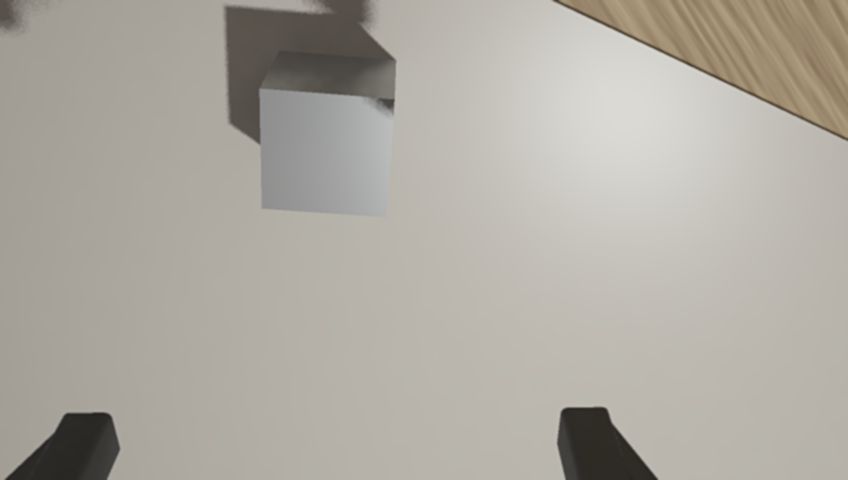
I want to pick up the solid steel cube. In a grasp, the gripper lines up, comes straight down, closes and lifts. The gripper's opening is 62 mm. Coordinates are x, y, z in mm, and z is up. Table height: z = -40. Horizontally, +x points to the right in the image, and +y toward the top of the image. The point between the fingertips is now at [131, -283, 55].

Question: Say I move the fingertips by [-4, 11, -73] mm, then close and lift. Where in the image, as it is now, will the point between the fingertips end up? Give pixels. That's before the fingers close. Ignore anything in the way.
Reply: [341, 150]

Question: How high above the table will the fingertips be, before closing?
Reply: 21 mm

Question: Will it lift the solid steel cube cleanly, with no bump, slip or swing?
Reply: Yes.
